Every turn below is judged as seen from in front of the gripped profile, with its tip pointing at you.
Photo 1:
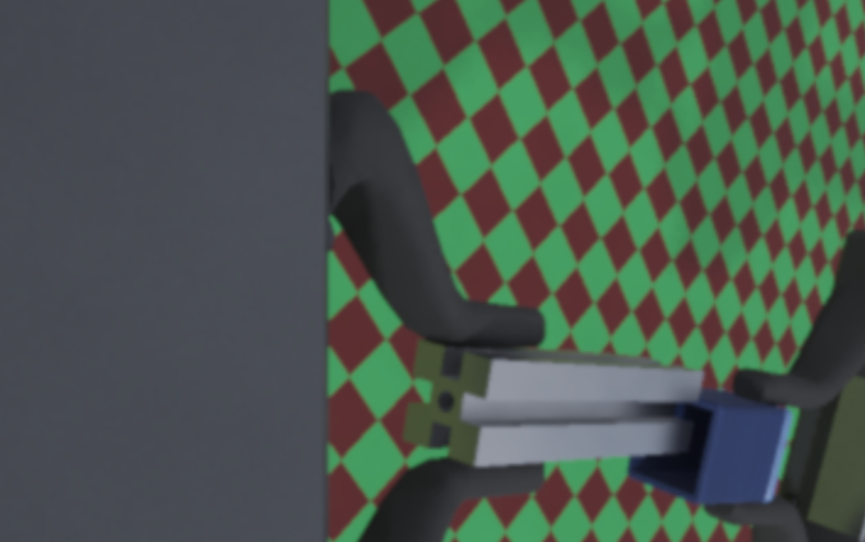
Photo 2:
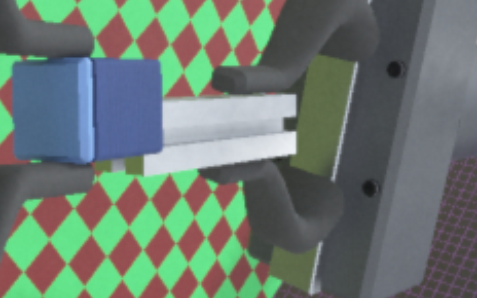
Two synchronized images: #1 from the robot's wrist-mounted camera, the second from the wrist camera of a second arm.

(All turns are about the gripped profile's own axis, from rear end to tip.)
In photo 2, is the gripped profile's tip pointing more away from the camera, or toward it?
toward
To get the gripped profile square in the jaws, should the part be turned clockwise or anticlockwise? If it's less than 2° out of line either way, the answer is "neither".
clockwise
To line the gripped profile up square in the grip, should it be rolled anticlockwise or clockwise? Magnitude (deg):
clockwise, 13°
